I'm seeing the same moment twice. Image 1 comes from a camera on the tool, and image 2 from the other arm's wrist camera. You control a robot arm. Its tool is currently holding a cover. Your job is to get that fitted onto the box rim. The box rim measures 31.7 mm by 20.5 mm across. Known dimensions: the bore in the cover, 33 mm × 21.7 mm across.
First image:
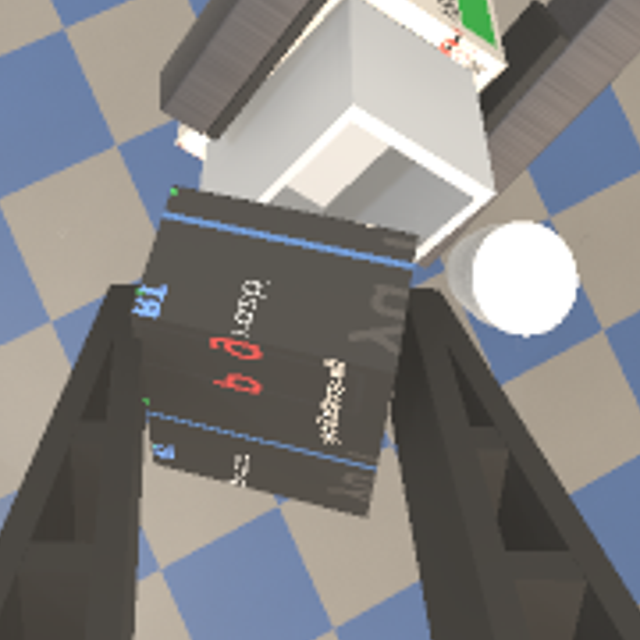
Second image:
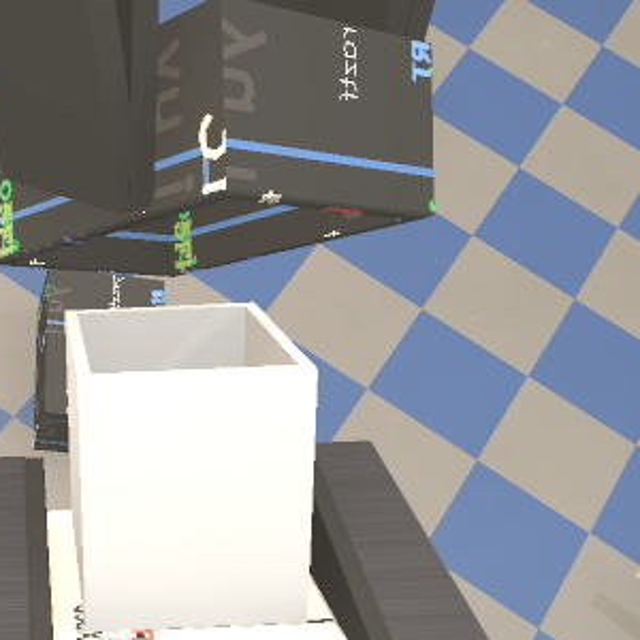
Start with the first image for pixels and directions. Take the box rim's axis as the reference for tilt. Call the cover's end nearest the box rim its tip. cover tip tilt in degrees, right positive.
11
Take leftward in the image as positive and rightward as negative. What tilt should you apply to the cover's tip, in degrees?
11°
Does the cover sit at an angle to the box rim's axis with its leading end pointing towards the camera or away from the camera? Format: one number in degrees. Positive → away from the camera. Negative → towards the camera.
-14
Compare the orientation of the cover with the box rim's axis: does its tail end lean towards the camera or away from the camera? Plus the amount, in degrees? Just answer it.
14° away
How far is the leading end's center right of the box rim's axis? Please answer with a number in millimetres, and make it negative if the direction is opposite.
-5.4
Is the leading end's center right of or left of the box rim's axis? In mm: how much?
5.4 mm left
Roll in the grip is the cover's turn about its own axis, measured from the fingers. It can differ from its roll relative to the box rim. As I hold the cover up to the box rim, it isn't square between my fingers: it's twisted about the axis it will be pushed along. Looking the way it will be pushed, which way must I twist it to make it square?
Clockwise
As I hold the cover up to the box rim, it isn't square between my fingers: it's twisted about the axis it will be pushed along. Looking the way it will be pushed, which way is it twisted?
Counterclockwise
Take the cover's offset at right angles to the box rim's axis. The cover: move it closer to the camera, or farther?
Closer
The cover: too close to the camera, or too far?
Too far
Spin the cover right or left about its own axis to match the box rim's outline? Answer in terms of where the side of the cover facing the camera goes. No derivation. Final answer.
right
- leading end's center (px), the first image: (289, 297)
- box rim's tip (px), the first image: (336, 231)
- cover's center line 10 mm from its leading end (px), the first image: (270, 377)
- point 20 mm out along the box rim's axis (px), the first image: (338, 365)
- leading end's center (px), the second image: (195, 242)
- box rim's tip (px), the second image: (176, 336)
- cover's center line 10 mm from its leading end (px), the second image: (192, 138)
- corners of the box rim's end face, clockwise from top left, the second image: (64, 310), (253, 302), (317, 369), (77, 379)
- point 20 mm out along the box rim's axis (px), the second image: (175, 116)
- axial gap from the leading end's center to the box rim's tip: 8.0 mm
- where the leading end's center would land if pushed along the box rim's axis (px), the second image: (195, 324)
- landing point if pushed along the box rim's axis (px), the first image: (290, 248)
